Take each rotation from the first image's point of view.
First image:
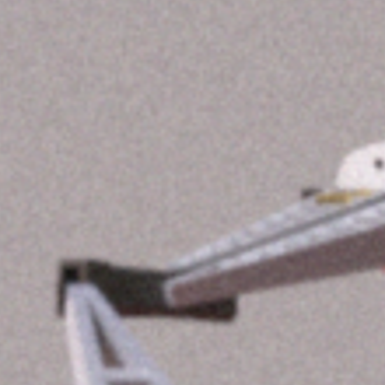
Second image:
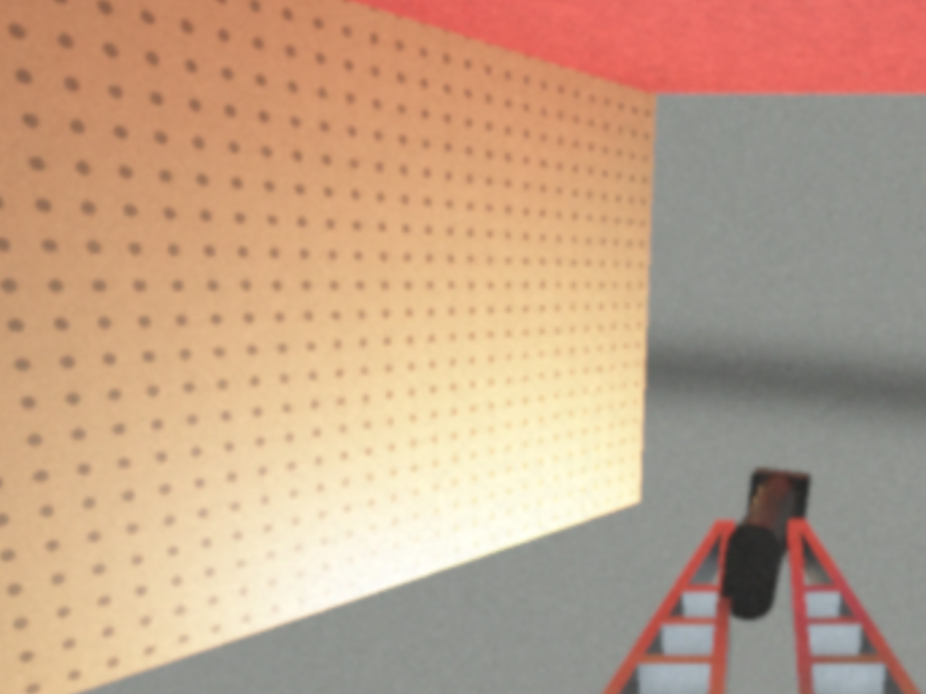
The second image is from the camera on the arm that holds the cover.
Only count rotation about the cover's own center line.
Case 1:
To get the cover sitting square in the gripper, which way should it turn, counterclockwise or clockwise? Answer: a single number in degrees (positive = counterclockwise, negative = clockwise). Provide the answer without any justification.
-7
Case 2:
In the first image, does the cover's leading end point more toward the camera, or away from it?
toward
